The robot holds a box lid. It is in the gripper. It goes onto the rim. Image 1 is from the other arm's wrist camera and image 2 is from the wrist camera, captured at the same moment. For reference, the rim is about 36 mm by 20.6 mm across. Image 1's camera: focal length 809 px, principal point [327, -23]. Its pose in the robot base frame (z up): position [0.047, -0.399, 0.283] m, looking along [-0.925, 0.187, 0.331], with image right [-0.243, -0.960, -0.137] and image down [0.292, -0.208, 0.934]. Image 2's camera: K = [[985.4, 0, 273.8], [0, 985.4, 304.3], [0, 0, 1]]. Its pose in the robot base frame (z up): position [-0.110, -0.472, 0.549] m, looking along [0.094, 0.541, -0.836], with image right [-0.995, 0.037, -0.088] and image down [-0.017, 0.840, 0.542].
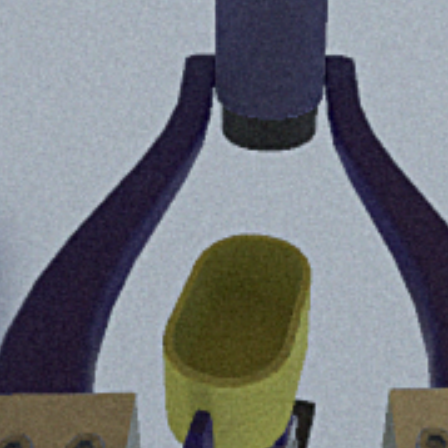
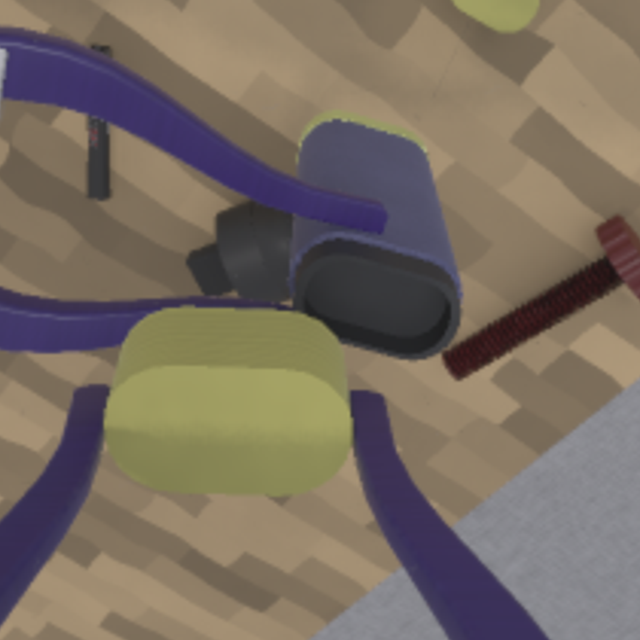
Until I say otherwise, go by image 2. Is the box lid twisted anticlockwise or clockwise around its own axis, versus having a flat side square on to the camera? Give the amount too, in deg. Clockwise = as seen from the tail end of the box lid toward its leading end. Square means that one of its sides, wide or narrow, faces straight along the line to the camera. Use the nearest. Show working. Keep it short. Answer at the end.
Across its leading end, its midline runs from [120, 365] to [344, 373]
Square to the camera, that would run from [120, 361] to [344, 377]
So it's rolled about 2° anticlockwise
Answer: Anticlockwise, 2°

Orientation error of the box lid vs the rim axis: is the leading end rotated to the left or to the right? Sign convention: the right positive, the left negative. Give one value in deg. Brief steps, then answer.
Leading end at [232, 369]
10 mm back along its center line: [230, 400]
If it were straight, that would be at [228, 399]
The difference has a component of 2.6 px to the right
At about 5.67 px/mm, that's 2.6 / 5.67 = 0.5 mm
Its tail end leans asin(0.5 / 10) = 3° that way, so its leading end points to the left
Answer: -3

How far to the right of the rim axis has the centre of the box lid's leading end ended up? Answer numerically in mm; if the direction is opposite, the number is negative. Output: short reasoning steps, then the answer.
Leading end at [232, 369], rim at [377, 308]
Gap along the axis ≈ 30.1 mm
Pushed straight on, it lands at [245, 294]
Its miss has a component of 132.5 px to the left
Scale that way ≈ 4.72 px/mm
Offset = 132.5 / 4.72 = 28.1 mm
Answer: -28.1

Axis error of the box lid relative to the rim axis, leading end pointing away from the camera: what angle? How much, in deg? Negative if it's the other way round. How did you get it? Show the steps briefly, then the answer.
Leading end at [232, 369]
10 mm back along its center line: [230, 400]
If it were straight, that would be at [228, 399]
The difference has a component of 0.6 px further from the camera
At about 4.76 px/mm, that's 0.6 / 4.76 = 0.1 mm
Its tail end leans asin(0.1 / 10) = 1° that way, so its leading end points nearer to the camera
Answer: -1

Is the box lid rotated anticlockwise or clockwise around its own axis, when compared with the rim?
Anticlockwise

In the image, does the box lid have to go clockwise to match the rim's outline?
Yes.

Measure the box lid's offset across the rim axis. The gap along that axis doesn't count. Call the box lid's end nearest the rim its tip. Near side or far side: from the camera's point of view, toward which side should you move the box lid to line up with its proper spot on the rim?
Far side

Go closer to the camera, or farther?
Farther.
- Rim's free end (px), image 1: [269, 107]
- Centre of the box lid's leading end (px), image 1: [241, 301]
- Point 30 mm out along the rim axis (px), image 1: [267, 216]
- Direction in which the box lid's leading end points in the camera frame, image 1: [0.05, -0.92, -0.40]
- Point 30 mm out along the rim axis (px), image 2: [384, 385]
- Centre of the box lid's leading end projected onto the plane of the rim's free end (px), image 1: [242, 178]

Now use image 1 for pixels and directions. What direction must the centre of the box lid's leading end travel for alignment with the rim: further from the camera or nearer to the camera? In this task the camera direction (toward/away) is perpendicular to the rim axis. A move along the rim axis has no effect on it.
Further

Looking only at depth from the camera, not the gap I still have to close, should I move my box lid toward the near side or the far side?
Toward the far side.
